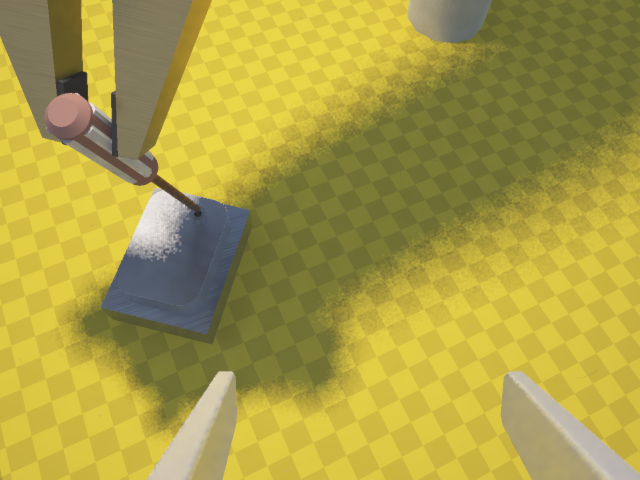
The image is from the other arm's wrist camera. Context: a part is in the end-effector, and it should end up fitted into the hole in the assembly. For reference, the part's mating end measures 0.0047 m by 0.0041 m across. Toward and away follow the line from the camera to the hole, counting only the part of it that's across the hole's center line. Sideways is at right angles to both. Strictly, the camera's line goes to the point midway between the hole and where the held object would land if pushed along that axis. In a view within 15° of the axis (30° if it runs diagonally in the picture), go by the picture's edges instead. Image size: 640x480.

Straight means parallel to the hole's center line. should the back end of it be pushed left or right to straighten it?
right

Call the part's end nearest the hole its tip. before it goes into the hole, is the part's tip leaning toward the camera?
no

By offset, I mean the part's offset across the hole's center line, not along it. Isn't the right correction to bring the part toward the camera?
Yes

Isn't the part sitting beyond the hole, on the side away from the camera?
Yes
